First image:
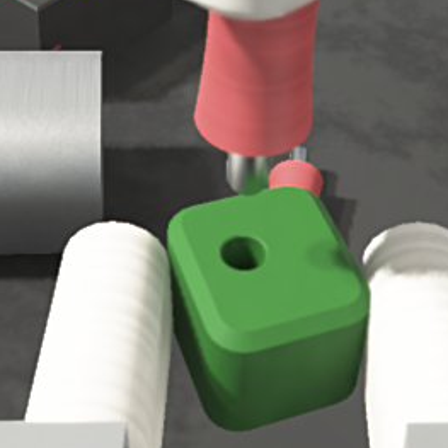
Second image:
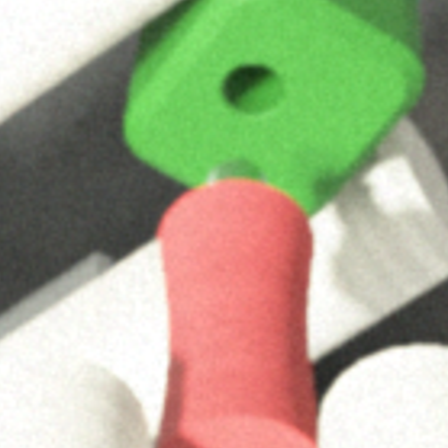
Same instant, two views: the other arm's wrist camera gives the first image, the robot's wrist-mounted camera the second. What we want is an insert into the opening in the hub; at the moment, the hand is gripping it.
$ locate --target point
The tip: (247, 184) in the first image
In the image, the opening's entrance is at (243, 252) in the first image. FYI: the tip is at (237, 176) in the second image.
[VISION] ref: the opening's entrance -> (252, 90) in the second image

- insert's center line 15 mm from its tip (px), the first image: (258, 64)
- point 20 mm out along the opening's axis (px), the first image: (253, 114)
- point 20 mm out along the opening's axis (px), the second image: (242, 242)
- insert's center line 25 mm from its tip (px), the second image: (238, 396)
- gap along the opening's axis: 11.3 mm
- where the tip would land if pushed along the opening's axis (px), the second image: (243, 94)
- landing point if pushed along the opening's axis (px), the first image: (242, 258)

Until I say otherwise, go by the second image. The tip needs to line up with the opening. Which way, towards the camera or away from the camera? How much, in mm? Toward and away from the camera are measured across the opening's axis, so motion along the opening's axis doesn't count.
towards, 0.4 mm

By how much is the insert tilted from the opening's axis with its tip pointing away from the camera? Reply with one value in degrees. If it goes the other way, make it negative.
1

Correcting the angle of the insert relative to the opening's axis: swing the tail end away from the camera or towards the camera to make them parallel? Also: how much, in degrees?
away, 1°

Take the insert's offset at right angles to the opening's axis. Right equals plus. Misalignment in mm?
-0.7 mm

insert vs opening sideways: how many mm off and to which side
0.7 mm, left

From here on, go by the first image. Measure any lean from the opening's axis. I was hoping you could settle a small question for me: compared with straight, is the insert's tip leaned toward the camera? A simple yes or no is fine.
Yes

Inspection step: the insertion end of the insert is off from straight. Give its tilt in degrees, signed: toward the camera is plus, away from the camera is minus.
2°
